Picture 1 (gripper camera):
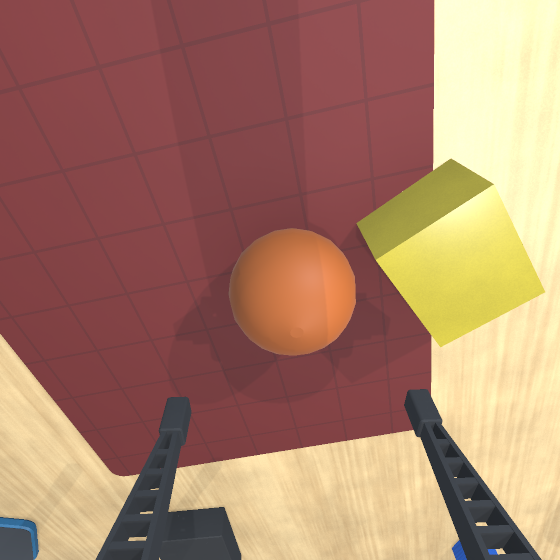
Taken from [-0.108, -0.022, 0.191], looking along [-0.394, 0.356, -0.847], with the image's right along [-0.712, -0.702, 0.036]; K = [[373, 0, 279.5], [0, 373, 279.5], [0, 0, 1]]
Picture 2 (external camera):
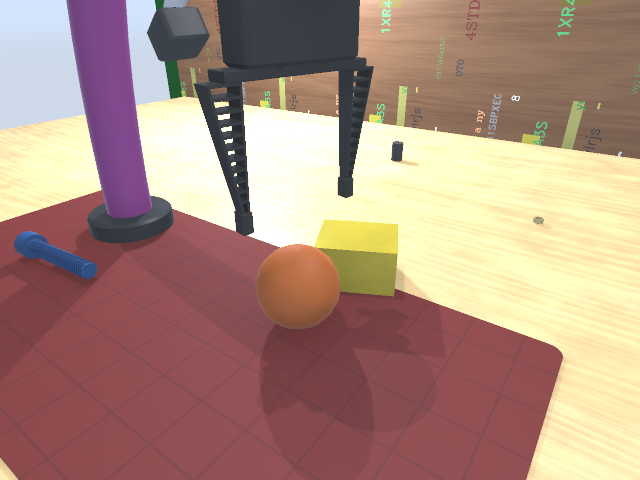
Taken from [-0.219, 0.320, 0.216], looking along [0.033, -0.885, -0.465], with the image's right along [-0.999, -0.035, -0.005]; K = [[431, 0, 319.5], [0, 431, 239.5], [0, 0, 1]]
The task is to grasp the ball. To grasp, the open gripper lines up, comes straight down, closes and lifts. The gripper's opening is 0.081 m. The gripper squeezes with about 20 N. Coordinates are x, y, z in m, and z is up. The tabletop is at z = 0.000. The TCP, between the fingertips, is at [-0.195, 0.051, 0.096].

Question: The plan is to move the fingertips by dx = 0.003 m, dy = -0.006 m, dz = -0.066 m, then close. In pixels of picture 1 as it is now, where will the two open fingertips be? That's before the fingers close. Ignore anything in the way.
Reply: [213, 291] and [369, 287]

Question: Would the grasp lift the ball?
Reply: Yes.
